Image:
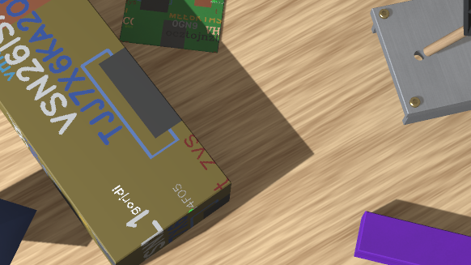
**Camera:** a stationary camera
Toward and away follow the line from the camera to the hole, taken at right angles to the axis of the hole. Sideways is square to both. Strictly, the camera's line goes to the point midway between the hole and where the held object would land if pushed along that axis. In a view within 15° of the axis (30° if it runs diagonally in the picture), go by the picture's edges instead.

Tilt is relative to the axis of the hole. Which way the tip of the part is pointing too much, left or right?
It points too much to the left.
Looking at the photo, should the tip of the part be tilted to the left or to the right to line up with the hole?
To the right.
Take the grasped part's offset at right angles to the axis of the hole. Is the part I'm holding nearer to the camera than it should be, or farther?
It's farther than it should be.
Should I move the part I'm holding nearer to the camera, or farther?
I should move it nearer.
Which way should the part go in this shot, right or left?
It should go left.
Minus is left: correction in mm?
-3 mm
